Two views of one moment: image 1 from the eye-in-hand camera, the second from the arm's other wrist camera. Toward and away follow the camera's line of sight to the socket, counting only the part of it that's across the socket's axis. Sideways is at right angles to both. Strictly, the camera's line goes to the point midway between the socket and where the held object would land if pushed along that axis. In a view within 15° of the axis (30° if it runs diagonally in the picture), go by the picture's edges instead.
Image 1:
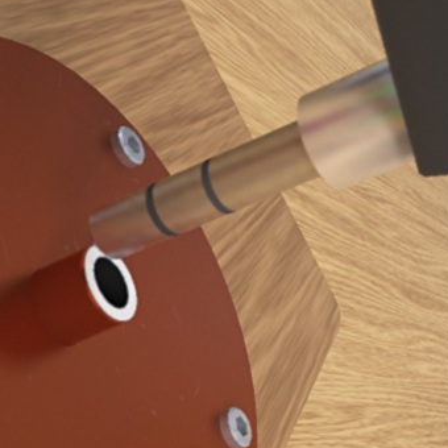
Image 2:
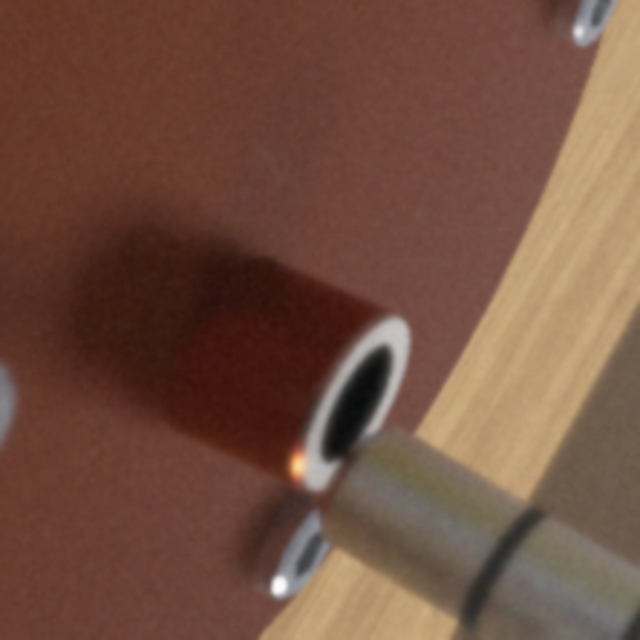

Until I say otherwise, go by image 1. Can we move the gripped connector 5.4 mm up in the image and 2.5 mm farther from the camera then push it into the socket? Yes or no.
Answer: No. That move goes the wrong way. Tilt the gripped connector's rear end 6° farther from the camera, pivoting on its tip. Shift the gripped connector 5.4 mm down in the image and 2.5 mm farther from the camera. Then guide it straight in.
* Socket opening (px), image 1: (111, 282)
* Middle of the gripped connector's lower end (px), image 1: (102, 236)
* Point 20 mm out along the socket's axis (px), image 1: (255, 218)
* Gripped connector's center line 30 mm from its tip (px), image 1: (324, 141)
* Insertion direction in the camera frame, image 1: [-0.88, 0.37, 0.28]
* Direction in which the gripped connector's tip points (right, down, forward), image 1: [-0.87, 0.32, 0.39]
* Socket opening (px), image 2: (357, 403)
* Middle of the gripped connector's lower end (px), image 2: (347, 473)
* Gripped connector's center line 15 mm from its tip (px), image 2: (600, 626)
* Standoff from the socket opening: 3.0 mm
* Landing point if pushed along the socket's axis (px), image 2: (294, 449)
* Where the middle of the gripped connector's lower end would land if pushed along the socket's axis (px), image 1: (81, 245)
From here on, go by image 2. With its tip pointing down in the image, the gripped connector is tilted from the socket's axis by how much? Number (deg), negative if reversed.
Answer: -6
